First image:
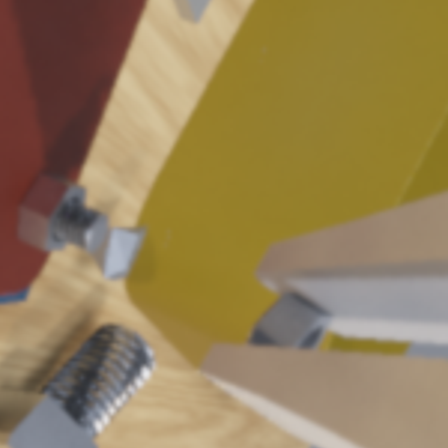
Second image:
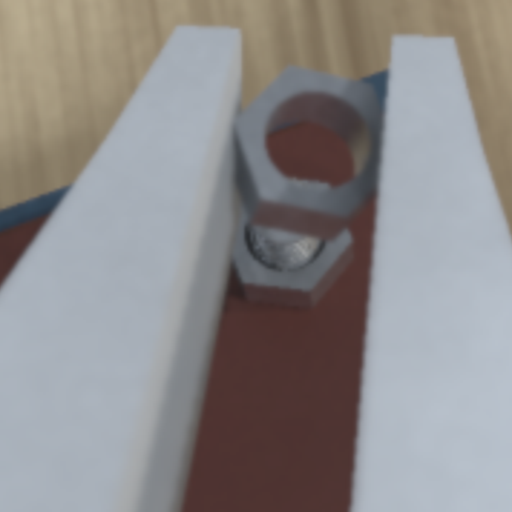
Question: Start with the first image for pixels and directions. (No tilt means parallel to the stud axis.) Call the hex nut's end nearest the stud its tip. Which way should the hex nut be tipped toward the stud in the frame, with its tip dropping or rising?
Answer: dropping

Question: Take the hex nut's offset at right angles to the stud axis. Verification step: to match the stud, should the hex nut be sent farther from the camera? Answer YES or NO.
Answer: YES
